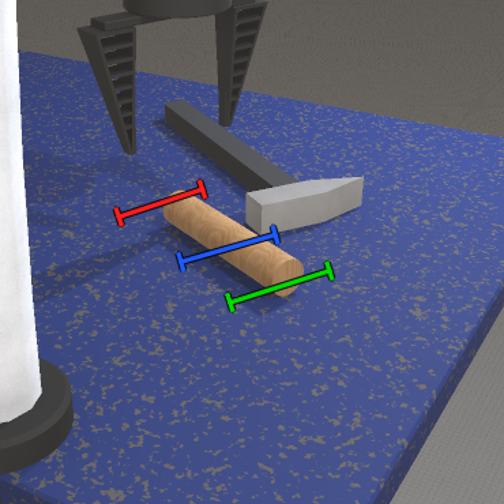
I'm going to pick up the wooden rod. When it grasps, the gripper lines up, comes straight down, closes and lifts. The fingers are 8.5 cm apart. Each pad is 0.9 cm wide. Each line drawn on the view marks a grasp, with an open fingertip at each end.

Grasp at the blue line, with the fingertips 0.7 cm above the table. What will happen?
It's held firmly, and lifts cleanly.
